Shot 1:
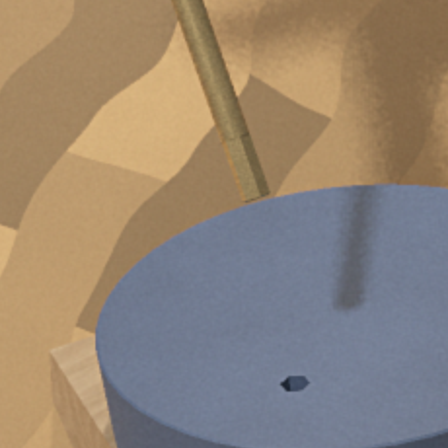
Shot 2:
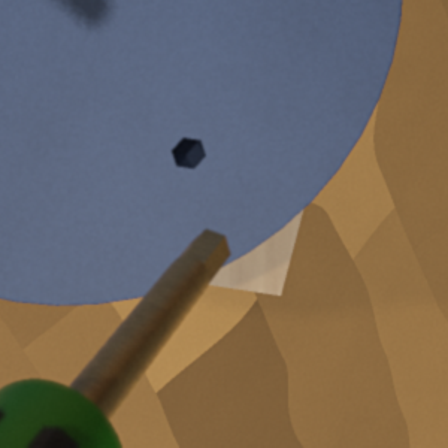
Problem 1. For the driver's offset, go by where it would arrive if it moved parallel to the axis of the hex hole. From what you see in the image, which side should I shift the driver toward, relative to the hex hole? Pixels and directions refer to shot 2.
The right

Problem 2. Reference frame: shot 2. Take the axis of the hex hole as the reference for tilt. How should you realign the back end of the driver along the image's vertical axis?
Tilt it down

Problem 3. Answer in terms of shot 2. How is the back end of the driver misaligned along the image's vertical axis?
Tilted up

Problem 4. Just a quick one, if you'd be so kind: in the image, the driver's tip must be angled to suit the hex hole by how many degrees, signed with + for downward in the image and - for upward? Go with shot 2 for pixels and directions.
-2°

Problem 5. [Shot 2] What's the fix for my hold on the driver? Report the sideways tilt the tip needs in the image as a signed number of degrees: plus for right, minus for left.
-29°
